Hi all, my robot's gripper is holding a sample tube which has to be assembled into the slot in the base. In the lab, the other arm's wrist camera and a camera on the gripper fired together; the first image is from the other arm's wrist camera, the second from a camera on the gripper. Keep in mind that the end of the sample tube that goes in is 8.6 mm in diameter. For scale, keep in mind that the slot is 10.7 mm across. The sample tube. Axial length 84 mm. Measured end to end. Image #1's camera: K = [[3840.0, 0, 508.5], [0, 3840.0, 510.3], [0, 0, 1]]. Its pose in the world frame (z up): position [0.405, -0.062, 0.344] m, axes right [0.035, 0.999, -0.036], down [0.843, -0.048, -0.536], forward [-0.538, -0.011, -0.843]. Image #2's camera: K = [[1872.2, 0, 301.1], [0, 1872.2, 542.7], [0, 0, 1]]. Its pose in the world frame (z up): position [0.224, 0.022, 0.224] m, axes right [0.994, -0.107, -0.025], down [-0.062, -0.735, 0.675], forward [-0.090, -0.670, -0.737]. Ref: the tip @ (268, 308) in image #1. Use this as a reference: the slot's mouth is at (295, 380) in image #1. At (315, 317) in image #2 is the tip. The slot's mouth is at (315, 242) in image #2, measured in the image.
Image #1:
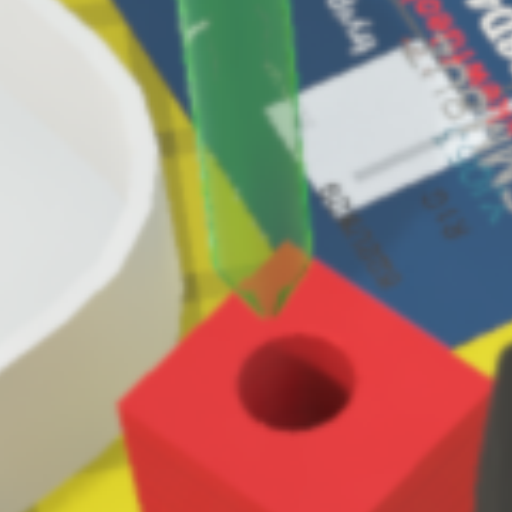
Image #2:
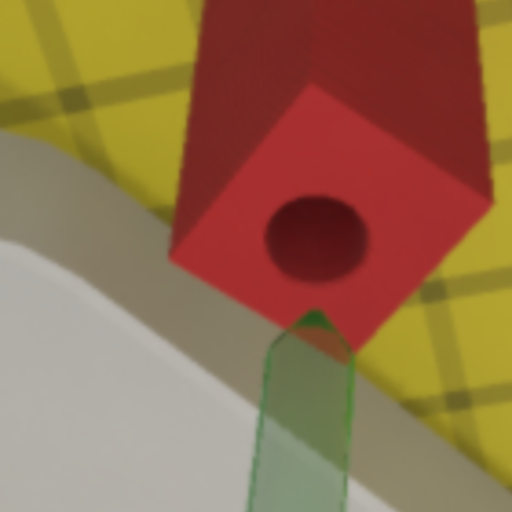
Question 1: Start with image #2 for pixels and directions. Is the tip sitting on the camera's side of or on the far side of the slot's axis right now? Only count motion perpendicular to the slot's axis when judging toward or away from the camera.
Far side
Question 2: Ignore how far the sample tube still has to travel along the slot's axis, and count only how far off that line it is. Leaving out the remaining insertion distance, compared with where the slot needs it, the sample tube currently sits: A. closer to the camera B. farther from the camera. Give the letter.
B
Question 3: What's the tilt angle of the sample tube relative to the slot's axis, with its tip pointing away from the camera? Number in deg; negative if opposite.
1
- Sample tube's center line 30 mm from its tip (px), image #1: (242, 80)
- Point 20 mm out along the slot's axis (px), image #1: (276, 246)
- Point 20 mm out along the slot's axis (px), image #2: (311, 359)
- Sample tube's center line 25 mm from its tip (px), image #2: (299, 478)
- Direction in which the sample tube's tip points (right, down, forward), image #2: [0.06, -0.66, 0.75]
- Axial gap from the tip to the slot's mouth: 11.1 mm
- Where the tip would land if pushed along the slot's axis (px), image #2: (317, 254)
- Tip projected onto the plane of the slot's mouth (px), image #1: (279, 380)
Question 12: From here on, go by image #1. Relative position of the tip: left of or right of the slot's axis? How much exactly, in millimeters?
Left, 1.5 mm
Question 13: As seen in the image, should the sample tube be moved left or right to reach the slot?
Right
